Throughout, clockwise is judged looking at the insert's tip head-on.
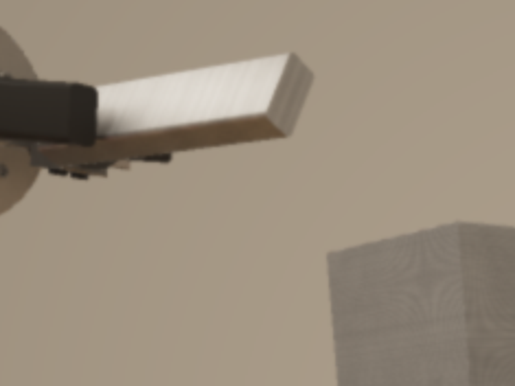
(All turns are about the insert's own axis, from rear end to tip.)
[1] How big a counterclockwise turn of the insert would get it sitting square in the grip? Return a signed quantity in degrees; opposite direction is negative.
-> 27
